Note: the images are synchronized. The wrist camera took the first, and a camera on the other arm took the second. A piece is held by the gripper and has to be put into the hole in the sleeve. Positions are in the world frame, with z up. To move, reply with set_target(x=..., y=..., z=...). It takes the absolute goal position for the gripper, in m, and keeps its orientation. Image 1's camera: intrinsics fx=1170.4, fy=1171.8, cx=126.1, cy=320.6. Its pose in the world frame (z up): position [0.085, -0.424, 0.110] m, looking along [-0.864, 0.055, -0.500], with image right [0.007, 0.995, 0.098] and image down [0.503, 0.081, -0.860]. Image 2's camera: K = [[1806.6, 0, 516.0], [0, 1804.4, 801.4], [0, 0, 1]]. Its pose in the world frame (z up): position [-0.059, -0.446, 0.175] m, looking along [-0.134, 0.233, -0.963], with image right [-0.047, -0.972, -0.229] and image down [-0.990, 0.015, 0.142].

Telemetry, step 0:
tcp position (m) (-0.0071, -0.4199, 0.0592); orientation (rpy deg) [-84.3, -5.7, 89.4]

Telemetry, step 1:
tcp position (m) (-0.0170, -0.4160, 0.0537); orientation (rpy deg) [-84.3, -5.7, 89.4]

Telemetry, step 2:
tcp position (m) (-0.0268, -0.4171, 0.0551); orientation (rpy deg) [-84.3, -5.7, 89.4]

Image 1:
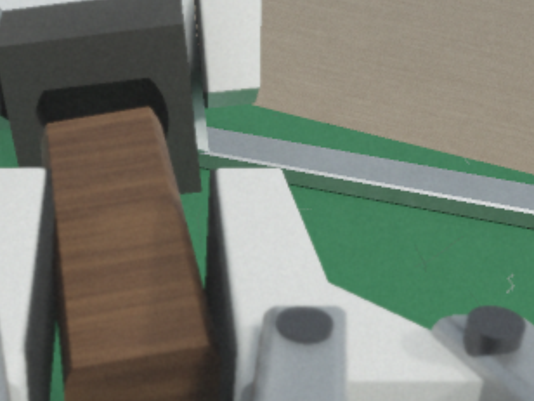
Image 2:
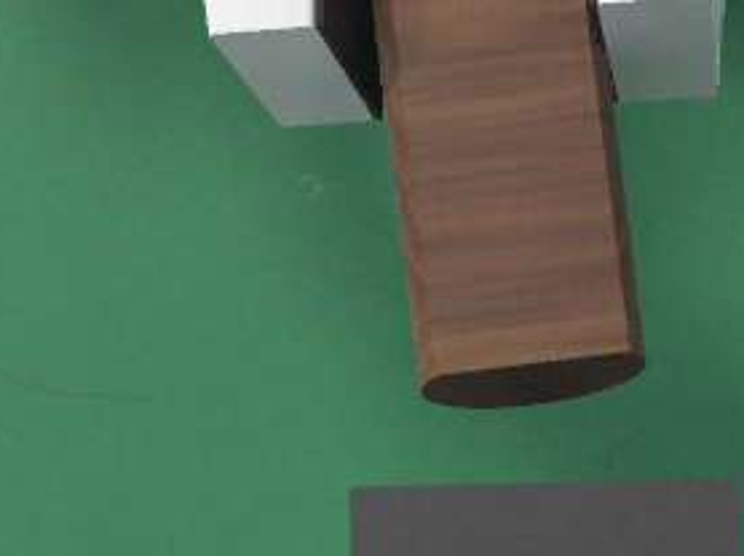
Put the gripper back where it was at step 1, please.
set_target(x=-0.0170, y=-0.4160, z=0.0537)

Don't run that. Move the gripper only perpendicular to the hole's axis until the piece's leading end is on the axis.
set_target(x=-0.0269, y=-0.4173, z=0.0542)

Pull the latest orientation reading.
[-84.3, -5.7, 89.4]
